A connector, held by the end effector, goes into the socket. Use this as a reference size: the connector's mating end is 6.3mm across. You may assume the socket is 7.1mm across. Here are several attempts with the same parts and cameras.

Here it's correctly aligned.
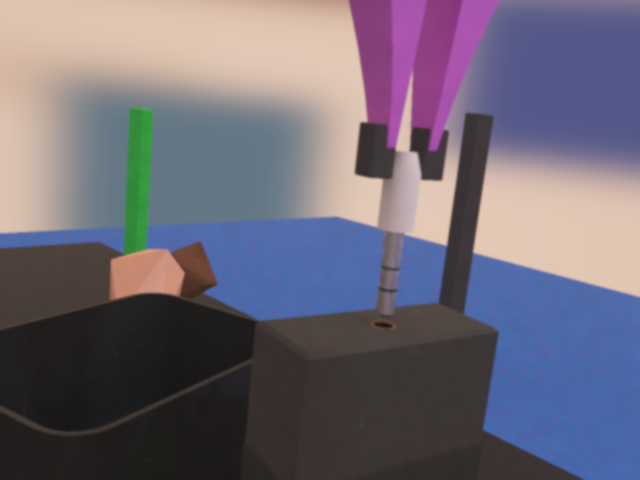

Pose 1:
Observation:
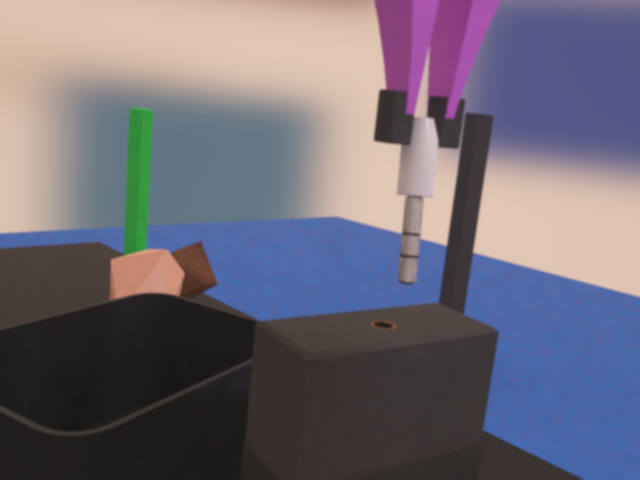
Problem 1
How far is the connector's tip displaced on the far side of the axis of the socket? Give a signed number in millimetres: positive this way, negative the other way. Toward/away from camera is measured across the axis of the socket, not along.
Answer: 1.3

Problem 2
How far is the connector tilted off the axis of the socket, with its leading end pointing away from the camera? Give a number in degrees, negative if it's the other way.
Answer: -8
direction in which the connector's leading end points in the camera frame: [-0.08, 1.00, 0.05]
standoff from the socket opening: 15.3 mm

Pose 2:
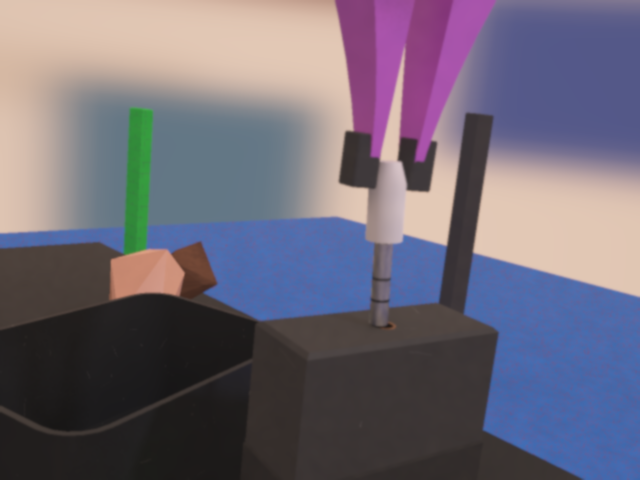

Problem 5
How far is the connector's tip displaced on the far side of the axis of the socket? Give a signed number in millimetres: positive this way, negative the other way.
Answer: -2.2

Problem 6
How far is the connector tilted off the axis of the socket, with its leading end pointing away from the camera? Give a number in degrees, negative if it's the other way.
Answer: 1
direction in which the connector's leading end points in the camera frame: [-0.04, 0.98, 0.21]
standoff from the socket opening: 0.3 mm

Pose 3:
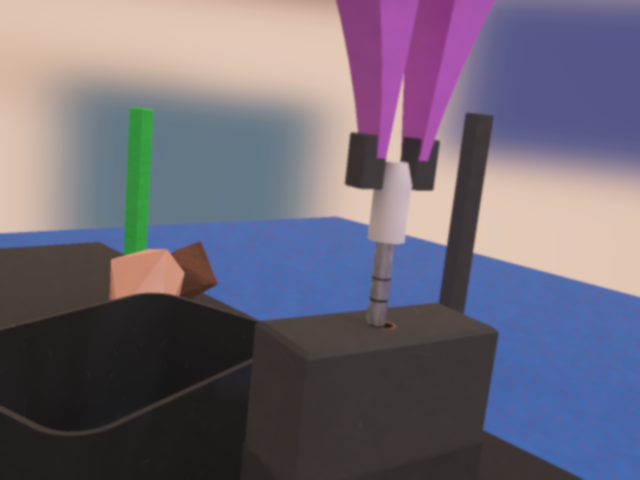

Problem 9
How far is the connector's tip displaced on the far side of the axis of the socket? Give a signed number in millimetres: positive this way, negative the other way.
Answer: -2.0

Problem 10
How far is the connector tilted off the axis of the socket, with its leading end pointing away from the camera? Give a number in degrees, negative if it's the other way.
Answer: 0
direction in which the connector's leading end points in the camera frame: [-0.10, 0.98, 0.19]
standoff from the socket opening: 0.2 mm

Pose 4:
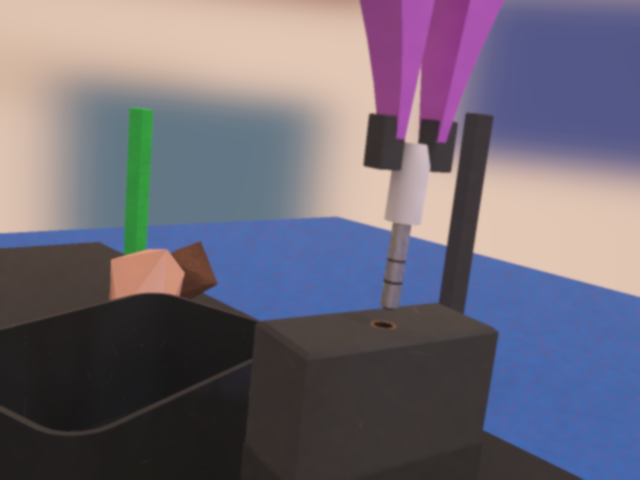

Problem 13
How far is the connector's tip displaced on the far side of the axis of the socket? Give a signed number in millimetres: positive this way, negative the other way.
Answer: -1.5

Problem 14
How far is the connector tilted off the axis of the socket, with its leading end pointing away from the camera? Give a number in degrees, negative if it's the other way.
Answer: -1
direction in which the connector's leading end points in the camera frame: [-0.13, 0.98, 0.17]
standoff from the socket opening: 6.7 mm
